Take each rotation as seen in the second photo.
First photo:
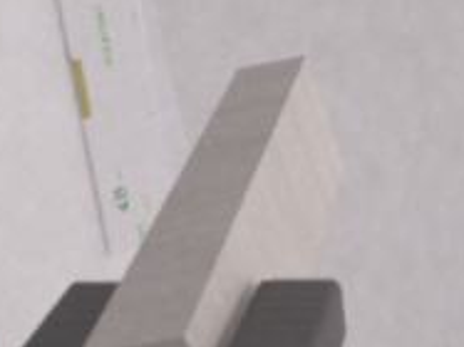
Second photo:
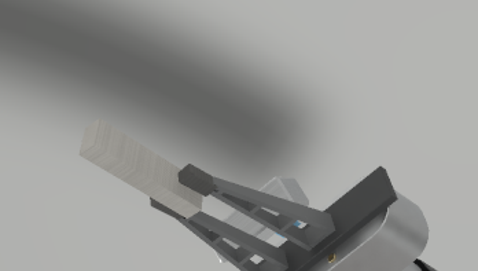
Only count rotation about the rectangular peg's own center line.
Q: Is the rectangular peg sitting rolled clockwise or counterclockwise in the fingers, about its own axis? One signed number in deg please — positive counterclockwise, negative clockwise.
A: -11

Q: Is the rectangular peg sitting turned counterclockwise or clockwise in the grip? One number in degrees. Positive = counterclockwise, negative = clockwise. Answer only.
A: -11
